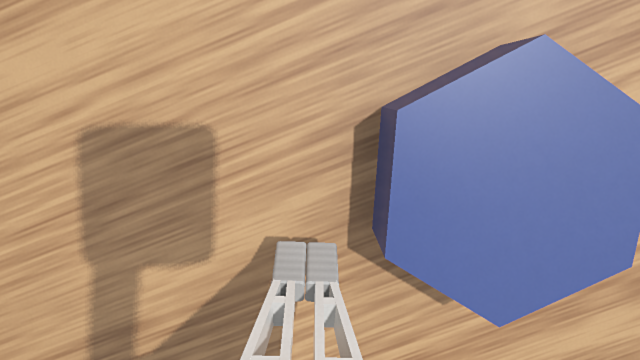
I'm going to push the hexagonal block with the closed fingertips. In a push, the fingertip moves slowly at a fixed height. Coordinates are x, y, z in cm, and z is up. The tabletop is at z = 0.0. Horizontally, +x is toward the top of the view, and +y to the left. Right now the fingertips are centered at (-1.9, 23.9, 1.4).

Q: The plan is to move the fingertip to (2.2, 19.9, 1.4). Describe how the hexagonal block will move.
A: It slides, and turns clockwise by about 25° (seen from above).
